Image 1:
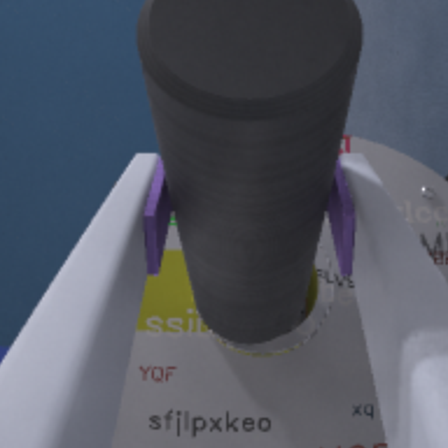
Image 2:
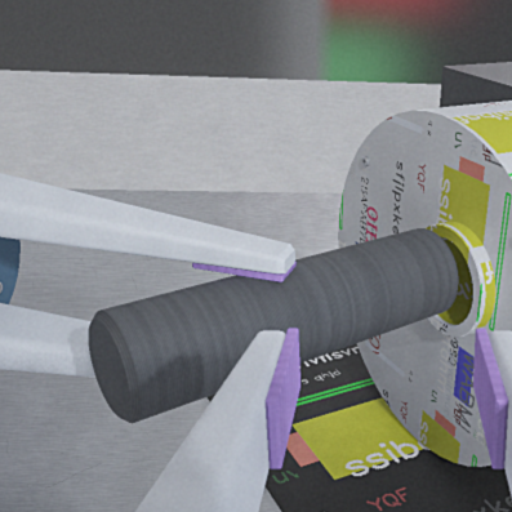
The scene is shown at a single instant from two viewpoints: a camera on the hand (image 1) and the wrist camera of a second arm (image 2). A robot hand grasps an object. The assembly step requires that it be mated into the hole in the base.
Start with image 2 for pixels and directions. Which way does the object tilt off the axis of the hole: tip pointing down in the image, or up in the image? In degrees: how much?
Up, 3°
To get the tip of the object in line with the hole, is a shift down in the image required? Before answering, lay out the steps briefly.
Tip at (430, 270), hole at (444, 281)
Gap along the axis ≈ 3.7 mm
Pushed straight in, it lands at (439, 268)
Its miss has a component of 14.1 px up in the image
Scale that way ≈ 2.77 px/mm
Offset = 14.1 / 2.77 = 5.1 mm
=> Yes
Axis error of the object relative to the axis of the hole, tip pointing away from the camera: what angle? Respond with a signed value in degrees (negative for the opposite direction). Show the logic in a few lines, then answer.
Tip at (430, 270)
50 mm back along its center line: (316, 305)
If it were straight, that would be at (307, 299)
The difference has a component of 7.1 px toward the camera
At about 1.31 px/mm, that's 7.1 / 1.31 = 5.4 mm
Its back end leans asin(5.4 / 50) = 6° that way, so its tip points away from the camera
=> 6
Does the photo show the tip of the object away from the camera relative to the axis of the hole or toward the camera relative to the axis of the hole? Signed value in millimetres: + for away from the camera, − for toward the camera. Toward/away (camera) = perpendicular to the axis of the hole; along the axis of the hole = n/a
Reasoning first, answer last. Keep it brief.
Image 2: tip at (430, 270), hole at (444, 281)
Image 1: tip at (249, 292), hole at (262, 283)
Let g be the gap along the axis, d the offset away from image 2's camera, and s the offset downward in image 2
s ≈ -5.1 mm
In image 2 it looks 3.7 mm out along the axis: 0.82 g + 0.57 d + 0.01 s = 3.7
In image 1 it looks -3.2 mm out along the axis: 0.21 g - 0.77 d + 0.6 s = -3.2
Solving: g = 3.7 mm, d = 1.2 mm
=> 1.2
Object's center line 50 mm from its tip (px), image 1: (249, 221)
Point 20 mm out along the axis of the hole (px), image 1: (264, 267)
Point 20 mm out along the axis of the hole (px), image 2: (398, 292)
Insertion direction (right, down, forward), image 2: [0.84, -0.20, 0.51]
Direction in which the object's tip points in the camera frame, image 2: [0.76, -0.24, 0.60]
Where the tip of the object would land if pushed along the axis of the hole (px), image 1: (249, 295)
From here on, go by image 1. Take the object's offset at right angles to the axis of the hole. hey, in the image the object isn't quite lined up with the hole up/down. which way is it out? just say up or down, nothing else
down
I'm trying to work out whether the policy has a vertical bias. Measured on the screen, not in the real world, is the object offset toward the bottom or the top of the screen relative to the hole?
Bottom
